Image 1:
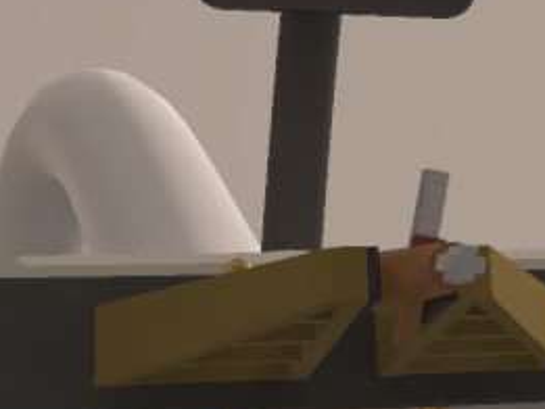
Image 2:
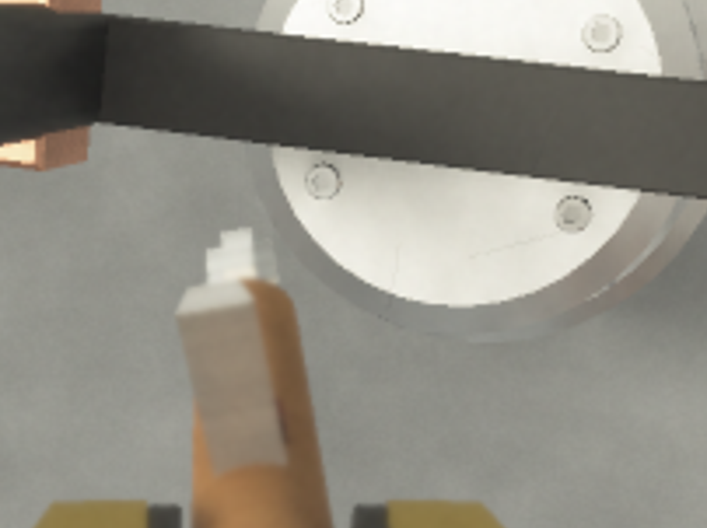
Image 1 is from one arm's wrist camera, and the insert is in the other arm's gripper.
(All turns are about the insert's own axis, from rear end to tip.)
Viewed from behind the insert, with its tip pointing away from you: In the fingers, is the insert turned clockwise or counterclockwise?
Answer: counterclockwise
